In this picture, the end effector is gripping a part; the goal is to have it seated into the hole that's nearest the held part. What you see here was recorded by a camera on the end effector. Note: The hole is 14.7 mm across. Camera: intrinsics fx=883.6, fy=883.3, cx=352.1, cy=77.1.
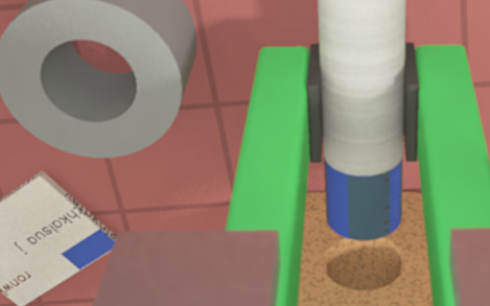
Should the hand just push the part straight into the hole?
Yes. It's lined up and straight, so guide it straight in.
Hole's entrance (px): [363, 261]
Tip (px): [364, 217]
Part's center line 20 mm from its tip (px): [363, 128]
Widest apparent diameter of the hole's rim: 75 px
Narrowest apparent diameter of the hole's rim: 51 px
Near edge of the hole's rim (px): [364, 288]
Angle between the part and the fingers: 90 degrees
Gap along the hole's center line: 11.0 mm
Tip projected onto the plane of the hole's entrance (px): [364, 261]
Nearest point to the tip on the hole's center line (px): [363, 217]
